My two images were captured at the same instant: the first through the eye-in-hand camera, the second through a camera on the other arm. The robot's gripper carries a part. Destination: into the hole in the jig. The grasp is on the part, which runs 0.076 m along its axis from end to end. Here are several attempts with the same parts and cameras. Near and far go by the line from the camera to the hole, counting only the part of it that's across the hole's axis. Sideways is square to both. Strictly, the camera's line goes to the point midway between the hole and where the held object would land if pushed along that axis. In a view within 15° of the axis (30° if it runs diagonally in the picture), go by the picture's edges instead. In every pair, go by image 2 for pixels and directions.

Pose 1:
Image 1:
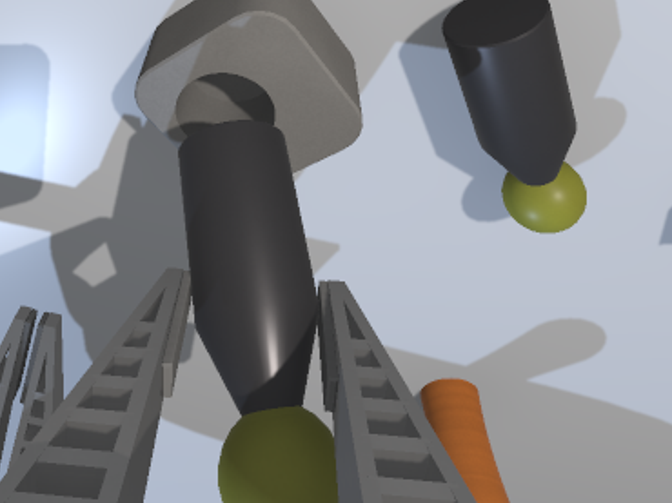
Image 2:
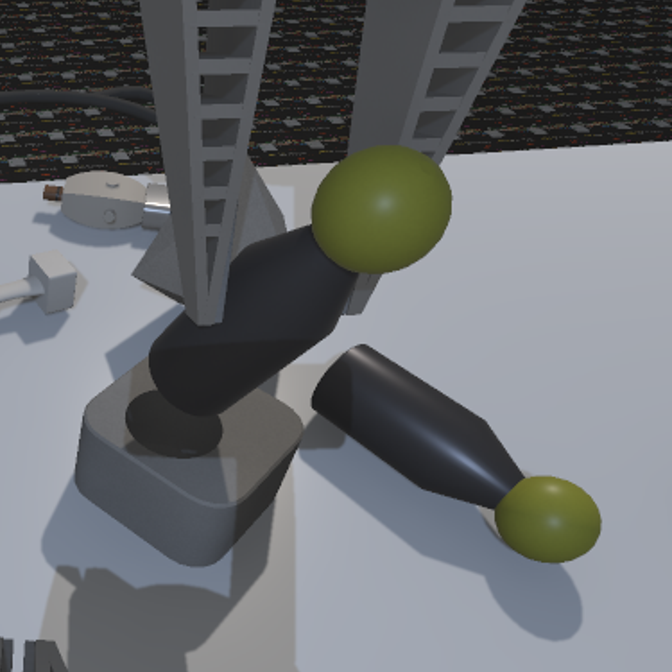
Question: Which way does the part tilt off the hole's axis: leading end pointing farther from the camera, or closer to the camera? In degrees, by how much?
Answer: farther, 14°
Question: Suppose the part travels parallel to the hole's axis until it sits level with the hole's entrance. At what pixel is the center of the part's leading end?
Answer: (180, 414)

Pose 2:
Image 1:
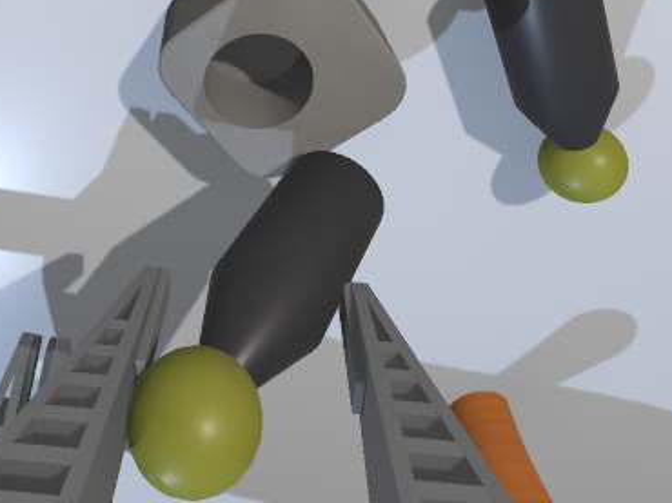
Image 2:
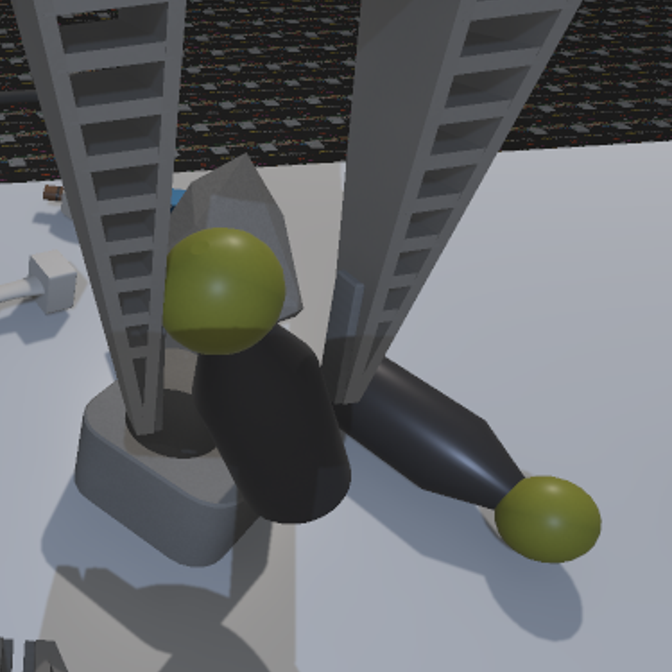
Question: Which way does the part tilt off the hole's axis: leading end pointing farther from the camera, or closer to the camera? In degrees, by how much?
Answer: farther, 19°
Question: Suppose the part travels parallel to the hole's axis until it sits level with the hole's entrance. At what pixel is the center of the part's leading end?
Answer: (284, 495)
